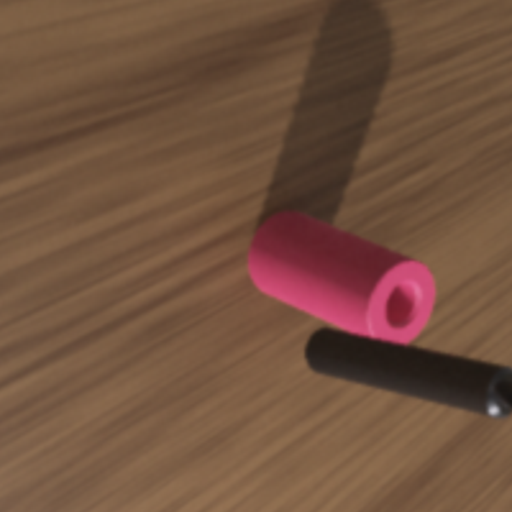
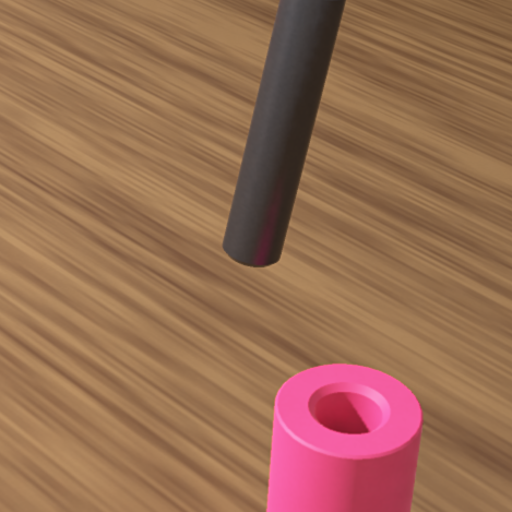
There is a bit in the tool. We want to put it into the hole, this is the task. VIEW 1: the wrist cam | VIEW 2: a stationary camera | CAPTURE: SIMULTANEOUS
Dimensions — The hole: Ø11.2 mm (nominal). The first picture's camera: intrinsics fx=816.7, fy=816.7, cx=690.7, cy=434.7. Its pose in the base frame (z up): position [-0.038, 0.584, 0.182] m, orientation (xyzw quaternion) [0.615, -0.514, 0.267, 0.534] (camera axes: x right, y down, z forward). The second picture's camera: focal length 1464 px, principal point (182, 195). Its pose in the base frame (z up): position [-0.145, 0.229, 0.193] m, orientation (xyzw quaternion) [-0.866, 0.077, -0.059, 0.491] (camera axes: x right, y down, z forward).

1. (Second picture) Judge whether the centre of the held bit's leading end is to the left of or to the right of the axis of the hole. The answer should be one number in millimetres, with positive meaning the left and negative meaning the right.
18.9

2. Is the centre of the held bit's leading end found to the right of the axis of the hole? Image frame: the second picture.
No

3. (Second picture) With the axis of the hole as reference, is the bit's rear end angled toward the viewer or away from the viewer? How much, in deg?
7.2° away

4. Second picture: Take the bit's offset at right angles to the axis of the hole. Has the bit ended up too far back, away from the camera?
Yes

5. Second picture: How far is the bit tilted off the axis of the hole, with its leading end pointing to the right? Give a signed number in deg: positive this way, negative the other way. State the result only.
-9.0
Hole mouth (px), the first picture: (403, 304)
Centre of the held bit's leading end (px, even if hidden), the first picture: (321, 349)
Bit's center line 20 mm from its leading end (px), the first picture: (389, 365)
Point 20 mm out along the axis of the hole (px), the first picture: (464, 331)
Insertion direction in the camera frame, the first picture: [-0.88, -0.38, 0.29]
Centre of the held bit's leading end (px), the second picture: (250, 255)
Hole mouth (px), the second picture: (349, 407)
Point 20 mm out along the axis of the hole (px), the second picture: (359, 307)
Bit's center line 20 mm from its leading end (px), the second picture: (274, 154)
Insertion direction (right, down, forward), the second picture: [-0.03, 0.86, 0.51]
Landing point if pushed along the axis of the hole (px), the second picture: (247, 296)
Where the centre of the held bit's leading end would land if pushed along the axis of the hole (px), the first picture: (292, 336)

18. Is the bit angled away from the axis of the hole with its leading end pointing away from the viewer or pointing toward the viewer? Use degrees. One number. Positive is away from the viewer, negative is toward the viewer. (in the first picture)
6.9
